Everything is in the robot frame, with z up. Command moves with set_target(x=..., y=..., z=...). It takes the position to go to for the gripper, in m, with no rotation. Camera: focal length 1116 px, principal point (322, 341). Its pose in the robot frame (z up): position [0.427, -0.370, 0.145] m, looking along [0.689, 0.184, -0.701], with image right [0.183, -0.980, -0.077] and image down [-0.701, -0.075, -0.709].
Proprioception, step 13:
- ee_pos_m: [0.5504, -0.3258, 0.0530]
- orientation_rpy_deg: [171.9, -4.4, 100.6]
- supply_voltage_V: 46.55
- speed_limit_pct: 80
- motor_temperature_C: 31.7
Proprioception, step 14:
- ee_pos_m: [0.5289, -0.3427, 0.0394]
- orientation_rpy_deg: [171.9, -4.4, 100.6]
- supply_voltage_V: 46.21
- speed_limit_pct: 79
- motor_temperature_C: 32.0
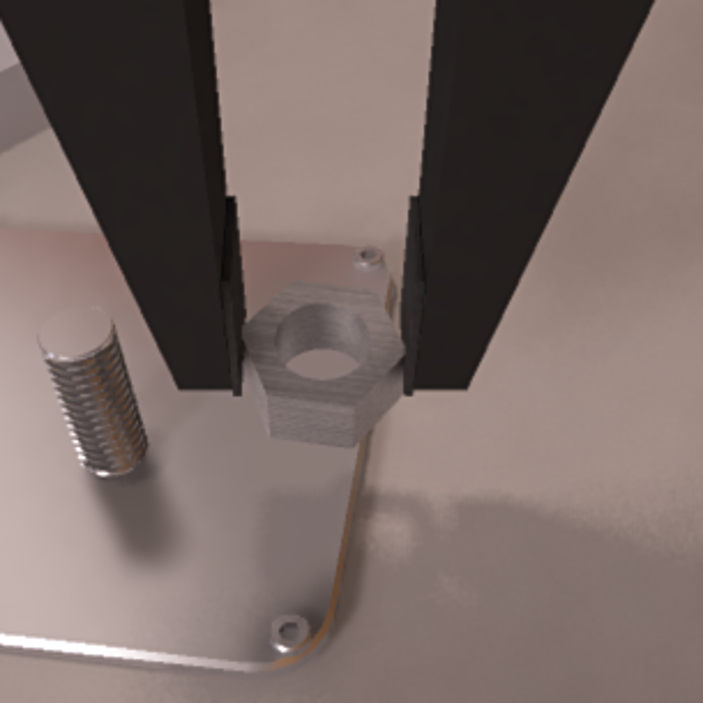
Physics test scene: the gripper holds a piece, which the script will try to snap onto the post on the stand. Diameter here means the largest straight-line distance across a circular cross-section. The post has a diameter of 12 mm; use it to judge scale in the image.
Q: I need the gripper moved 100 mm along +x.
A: set_target(x=0.6289, y=-0.3427, z=0.0394)
